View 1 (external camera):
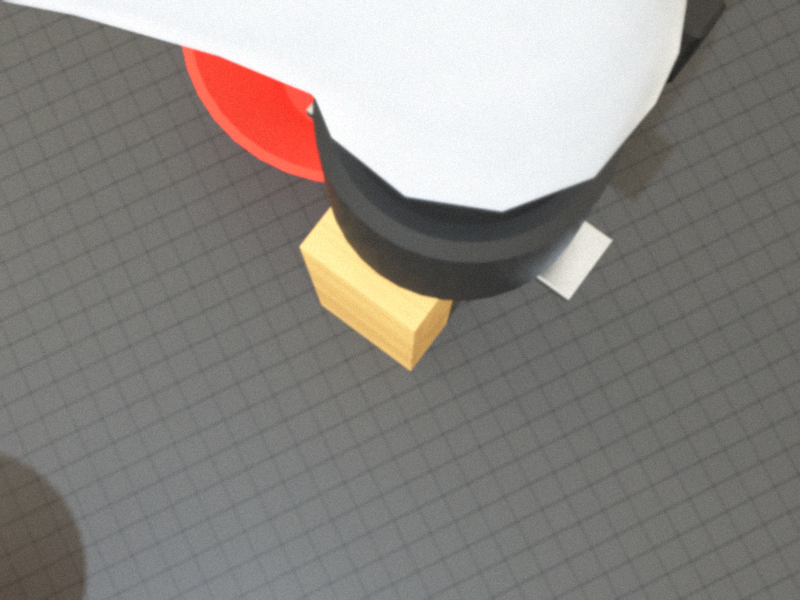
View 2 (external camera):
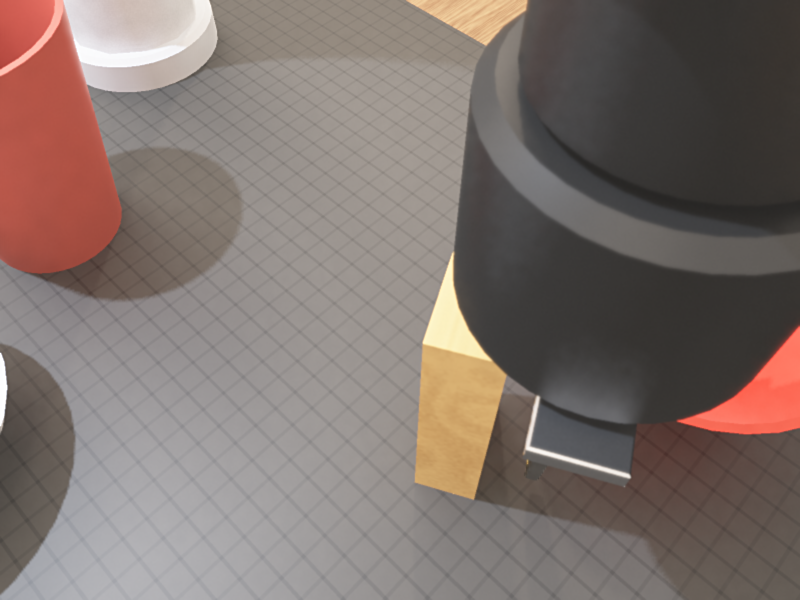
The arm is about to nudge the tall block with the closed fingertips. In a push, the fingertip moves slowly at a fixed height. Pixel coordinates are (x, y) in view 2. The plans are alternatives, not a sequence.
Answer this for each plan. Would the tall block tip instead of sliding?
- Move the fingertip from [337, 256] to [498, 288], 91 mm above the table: Yes
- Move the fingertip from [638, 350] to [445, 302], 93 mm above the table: Yes
